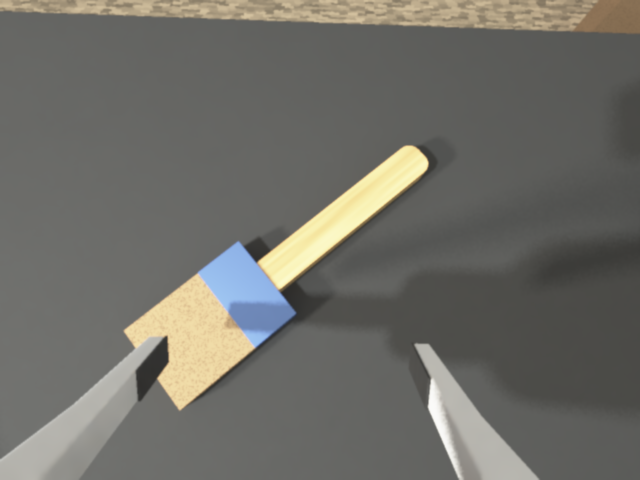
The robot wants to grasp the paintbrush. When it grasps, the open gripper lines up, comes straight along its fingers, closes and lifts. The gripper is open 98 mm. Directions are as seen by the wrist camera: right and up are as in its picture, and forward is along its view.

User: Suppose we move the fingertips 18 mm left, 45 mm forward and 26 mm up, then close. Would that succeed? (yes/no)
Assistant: yes

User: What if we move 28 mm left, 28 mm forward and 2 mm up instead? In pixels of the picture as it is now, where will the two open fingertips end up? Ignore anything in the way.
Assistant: [133, 327] and [338, 333]

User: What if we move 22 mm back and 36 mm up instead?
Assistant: [144, 264] and [423, 272]
